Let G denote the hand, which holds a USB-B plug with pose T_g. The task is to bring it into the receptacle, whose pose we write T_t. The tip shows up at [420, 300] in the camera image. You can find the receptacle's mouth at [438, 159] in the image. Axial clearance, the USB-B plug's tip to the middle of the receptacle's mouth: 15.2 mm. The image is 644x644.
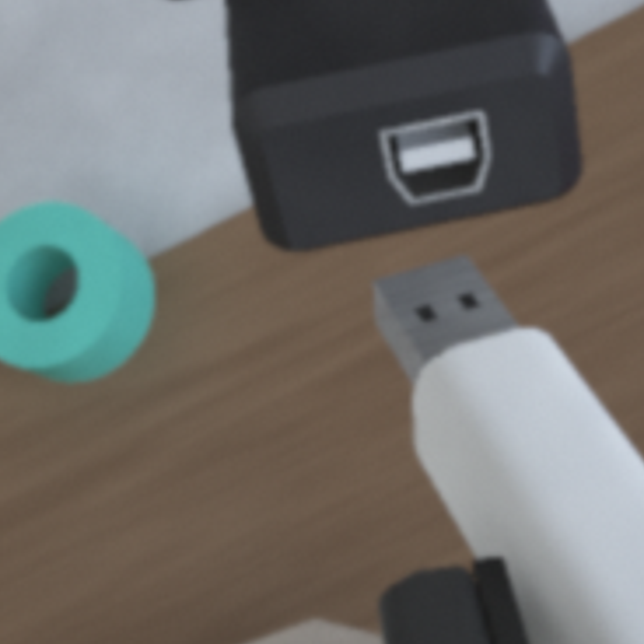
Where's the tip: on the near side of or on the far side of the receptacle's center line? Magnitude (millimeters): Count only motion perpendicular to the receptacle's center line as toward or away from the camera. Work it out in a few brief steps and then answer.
Tip at [420, 300], receptacle at [438, 159]
Gap along the axis ≈ 15.2 mm
Pushed straight in, it lands at [397, 189]
Its miss has a component of 19.9 px to the far side
Scale that way ≈ 9.01 px/mm
Offset = 19.9 / 9.01 = 2.2 mm
Answer: Far side, 2.2 mm
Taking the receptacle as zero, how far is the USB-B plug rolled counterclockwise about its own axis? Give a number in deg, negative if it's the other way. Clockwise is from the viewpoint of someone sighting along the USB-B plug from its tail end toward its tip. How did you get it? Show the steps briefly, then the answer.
Across its tip, its midline runs from [374, 313] to [465, 287]
Matched to the receptacle, that would run from [374, 318] to [464, 282]
So it's rolled about 7° clockwise
Answer: -7
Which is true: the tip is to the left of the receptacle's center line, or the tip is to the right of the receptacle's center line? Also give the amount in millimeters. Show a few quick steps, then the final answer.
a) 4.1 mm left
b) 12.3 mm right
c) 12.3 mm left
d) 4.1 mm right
Tip at [420, 300], receptacle at [438, 159]
Gap along the axis ≈ 15.2 mm
Pushed straight in, it lands at [397, 189]
Its miss has a component of 46.6 px left
Scale that way ≈ 11.27 px/mm
Offset = 46.6 / 11.27 = 4.1 mm
Answer: a
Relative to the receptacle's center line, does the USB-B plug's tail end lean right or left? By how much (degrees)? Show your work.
Tip at [420, 300]
30 mm back along its center line: [597, 569]
If it were straight, that would be at [481, 602]
The difference has a component of 120.4 px right
At about 15.4 px/mm, that's 120.4 / 15.4 = 7.8 mm
Its tail end leans asin(7.8 / 30) = 15° that way, so its tip points left
Answer: Right, 15°
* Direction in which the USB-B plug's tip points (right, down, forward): [-0.35, -0.53, 0.77]
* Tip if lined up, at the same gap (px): [465, 269]
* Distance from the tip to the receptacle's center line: 4.7 mm
